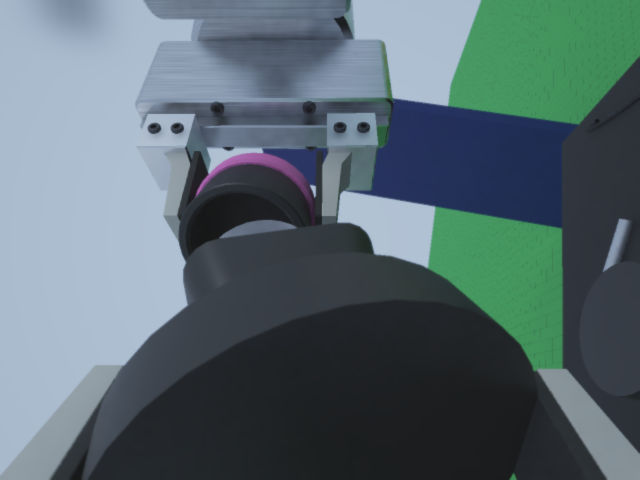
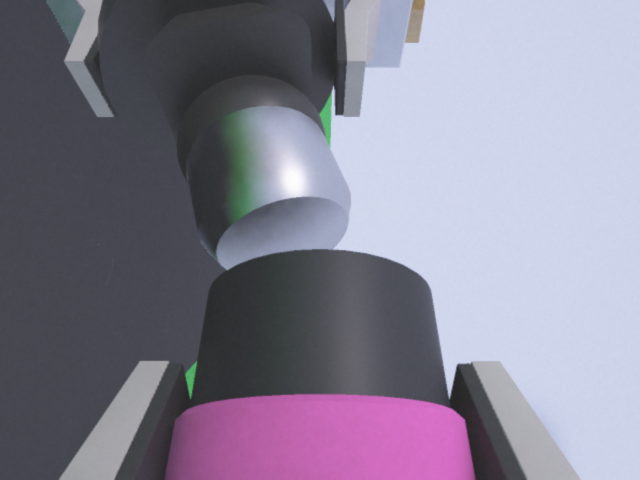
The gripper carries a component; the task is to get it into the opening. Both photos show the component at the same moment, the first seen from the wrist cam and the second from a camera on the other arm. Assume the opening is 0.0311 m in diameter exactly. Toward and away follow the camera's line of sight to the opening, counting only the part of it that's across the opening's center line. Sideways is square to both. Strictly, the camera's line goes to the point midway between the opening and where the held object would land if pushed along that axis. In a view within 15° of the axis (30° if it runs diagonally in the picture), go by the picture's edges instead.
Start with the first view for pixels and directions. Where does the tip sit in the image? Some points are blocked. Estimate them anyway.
(259, 268)
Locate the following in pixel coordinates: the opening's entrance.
(243, 245)
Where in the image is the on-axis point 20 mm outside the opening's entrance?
(227, 283)
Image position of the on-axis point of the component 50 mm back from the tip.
(316, 430)
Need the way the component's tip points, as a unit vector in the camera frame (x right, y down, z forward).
[-0.30, -0.41, 0.86]
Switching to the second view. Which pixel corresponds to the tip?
(285, 241)
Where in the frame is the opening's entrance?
(320, 303)
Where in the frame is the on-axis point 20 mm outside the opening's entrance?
(320, 209)
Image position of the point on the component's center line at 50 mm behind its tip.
(231, 81)
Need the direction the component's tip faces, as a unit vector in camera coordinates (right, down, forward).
[0.32, 0.81, -0.50]
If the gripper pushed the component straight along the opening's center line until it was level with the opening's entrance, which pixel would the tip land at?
(281, 303)
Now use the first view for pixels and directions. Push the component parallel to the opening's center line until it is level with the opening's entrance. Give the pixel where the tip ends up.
(266, 245)
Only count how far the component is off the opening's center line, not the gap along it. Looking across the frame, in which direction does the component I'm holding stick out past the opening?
To the right.
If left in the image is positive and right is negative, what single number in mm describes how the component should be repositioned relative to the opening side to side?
+6.1 mm
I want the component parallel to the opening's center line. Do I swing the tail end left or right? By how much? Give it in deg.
Left, 17 deg
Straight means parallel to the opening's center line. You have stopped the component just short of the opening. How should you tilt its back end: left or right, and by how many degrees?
Left, 17°
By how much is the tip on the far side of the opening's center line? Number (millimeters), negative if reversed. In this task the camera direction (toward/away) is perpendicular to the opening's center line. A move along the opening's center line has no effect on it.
-2.5
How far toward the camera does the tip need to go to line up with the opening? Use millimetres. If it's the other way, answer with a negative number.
-2.5
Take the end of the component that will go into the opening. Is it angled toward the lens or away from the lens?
Away from the lens
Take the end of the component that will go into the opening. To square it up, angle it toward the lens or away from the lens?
Toward the lens
